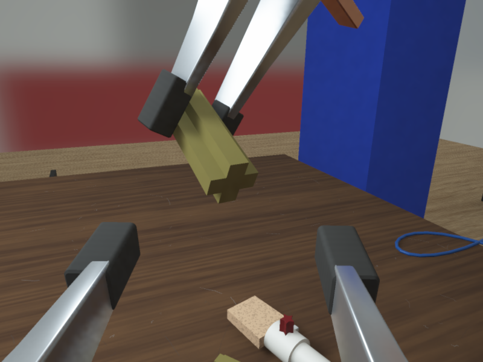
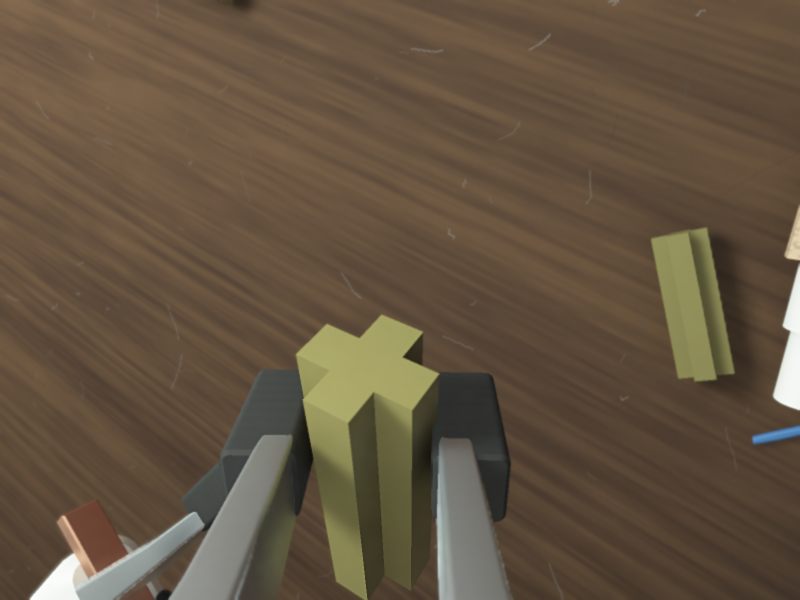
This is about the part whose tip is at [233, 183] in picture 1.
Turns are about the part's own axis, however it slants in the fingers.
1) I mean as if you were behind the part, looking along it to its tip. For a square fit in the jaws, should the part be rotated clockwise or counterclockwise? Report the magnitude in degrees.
counterclockwise, 30 degrees

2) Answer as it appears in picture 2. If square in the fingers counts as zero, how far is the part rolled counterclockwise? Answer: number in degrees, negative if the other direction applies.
-30

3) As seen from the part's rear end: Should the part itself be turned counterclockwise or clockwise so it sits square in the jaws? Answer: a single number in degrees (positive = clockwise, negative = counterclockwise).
-30

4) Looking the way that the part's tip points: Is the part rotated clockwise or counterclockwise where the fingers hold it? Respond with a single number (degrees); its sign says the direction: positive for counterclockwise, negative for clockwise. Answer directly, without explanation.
-30
